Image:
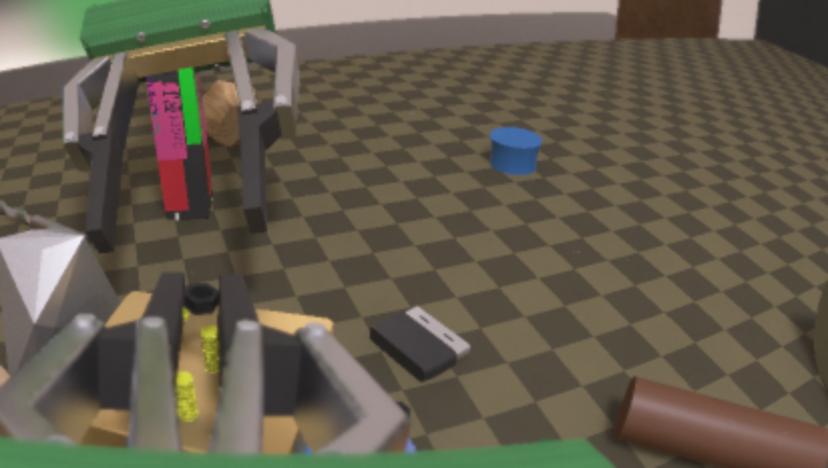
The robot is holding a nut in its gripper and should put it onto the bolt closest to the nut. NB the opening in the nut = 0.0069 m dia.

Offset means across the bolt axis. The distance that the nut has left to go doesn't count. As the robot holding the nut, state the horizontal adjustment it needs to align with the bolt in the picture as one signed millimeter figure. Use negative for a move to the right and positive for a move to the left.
-1.8 mm
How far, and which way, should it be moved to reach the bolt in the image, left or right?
1.8 mm right
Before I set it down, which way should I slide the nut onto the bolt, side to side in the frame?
Right
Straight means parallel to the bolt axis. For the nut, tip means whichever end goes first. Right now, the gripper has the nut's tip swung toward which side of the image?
Left
